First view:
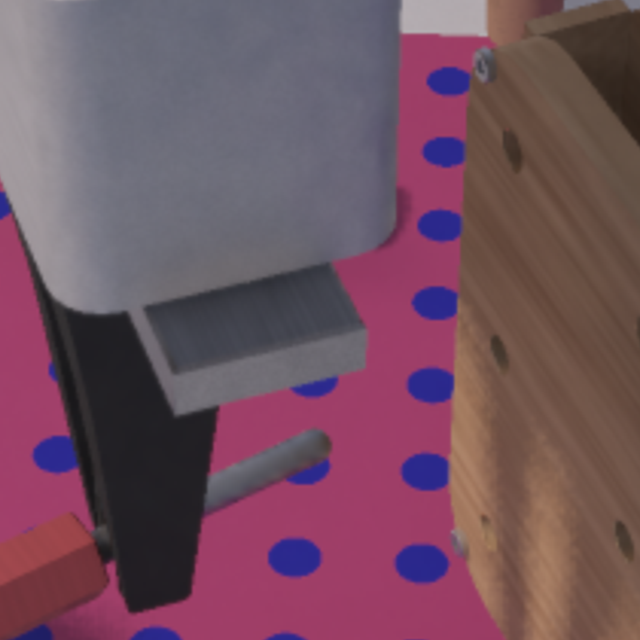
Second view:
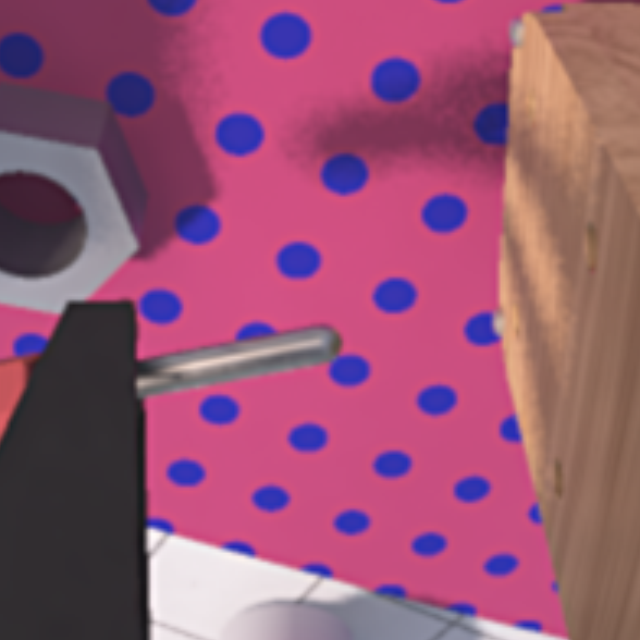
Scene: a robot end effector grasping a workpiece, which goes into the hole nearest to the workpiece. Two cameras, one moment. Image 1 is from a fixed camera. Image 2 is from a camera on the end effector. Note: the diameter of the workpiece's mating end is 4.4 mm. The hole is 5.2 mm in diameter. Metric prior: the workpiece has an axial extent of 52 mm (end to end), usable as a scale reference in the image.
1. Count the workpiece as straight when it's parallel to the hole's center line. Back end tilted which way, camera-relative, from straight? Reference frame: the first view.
Toward the camera.
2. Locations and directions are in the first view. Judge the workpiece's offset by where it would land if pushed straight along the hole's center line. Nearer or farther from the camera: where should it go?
farther
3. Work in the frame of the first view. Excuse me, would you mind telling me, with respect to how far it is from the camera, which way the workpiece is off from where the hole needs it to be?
Too near the camera
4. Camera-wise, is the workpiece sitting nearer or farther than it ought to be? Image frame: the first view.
nearer
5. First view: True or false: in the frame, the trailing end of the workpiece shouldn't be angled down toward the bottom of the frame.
True
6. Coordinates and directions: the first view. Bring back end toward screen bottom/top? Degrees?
Toward screen top, 7.7°
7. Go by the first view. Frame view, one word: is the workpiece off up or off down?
down
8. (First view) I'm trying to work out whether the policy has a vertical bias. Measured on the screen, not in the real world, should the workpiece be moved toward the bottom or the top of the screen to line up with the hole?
Top
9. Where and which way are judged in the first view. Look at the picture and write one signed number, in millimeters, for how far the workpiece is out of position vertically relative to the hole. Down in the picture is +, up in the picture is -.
+4.0 mm
